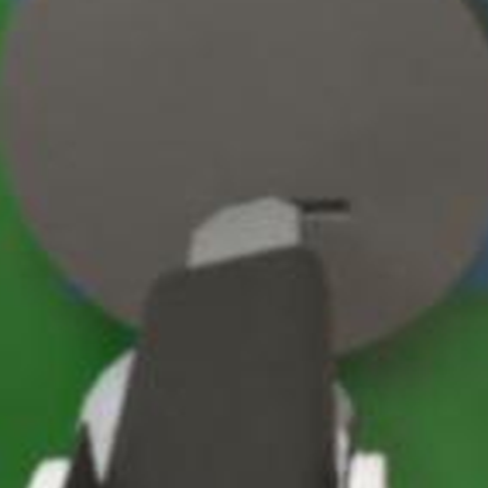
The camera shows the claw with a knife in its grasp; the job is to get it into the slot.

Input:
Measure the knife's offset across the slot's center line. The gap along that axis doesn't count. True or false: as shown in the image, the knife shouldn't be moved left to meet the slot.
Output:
True
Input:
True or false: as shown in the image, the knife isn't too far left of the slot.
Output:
False
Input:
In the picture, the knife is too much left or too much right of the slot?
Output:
Too much left
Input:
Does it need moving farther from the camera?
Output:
Yes.
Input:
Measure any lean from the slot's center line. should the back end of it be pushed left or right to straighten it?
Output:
left
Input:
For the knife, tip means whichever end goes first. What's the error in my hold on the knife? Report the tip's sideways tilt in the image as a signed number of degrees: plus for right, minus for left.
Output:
-2°
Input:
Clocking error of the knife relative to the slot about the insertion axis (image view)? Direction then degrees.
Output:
CCW 11 deg
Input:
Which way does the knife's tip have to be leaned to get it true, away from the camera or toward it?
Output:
Toward
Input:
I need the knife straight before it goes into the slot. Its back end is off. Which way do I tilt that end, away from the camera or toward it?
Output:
Away from the camera.
